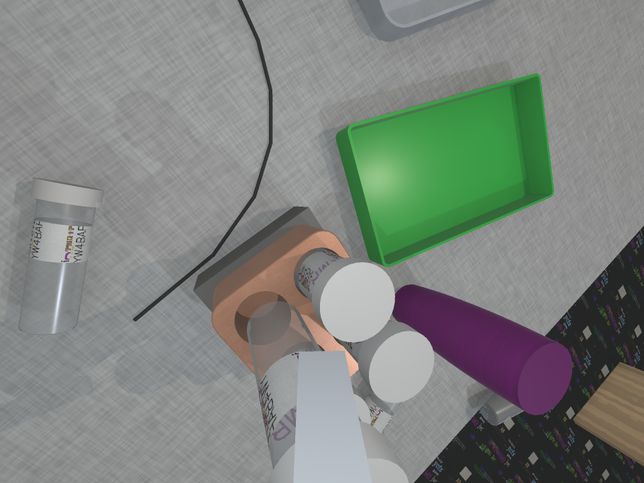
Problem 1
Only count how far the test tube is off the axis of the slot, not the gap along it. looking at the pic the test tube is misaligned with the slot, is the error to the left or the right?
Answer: to the right
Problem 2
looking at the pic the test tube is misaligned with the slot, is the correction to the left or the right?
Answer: to the left
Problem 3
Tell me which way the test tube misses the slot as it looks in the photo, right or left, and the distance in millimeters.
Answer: Right, 3.8 millimeters
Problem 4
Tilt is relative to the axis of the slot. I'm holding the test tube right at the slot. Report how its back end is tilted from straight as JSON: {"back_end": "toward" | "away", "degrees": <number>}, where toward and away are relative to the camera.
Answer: {"back_end": "away", "degrees": 6}
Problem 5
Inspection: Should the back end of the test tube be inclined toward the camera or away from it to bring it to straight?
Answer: The back end should be inclined 6° toward the camera.
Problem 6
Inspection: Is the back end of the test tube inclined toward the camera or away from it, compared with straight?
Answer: The back end is inclined 6° away from the camera.
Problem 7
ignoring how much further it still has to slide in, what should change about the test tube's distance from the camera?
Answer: make it closer
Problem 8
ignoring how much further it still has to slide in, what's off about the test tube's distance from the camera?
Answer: it's too far
